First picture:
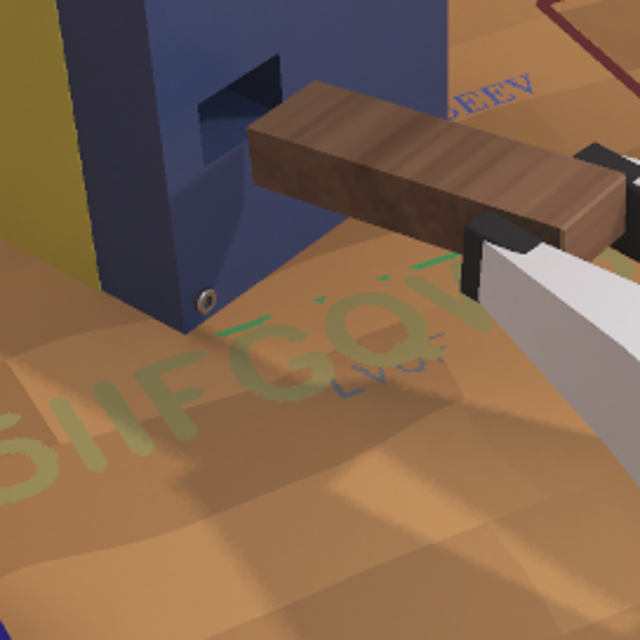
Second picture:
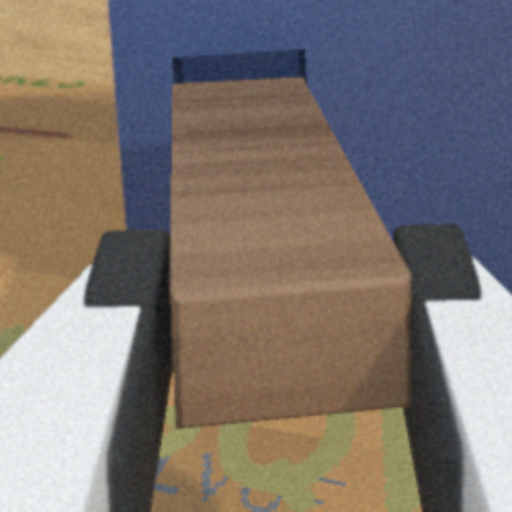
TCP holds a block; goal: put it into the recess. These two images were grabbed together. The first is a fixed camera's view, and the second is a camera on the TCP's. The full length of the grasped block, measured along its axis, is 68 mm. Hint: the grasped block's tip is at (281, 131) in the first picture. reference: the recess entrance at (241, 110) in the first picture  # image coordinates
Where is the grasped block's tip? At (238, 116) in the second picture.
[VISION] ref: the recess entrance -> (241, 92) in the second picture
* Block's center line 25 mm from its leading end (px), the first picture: (391, 166)
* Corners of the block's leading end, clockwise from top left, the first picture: (246, 128), (311, 83), (315, 134), (252, 179)
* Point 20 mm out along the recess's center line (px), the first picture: (322, 147)
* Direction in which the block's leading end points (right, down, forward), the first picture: [-0.81, -0.35, 0.47]
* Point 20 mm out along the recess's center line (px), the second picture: (242, 140)
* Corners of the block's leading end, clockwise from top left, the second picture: (175, 86), (298, 80), (299, 146), (177, 153)
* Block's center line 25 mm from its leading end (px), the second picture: (251, 173)
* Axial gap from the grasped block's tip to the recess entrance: 10 mm
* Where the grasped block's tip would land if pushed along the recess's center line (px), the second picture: (237, 93)
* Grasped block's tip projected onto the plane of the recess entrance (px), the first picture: (239, 111)

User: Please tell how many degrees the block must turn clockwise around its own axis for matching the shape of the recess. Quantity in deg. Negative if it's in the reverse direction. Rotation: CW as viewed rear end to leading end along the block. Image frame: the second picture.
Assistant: -2

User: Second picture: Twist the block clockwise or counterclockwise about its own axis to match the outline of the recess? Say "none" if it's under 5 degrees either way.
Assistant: none

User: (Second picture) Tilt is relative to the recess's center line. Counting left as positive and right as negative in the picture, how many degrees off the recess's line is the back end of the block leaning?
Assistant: -4°

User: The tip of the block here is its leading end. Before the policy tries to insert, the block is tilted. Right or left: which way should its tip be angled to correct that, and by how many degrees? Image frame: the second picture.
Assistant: Right, 4 degrees
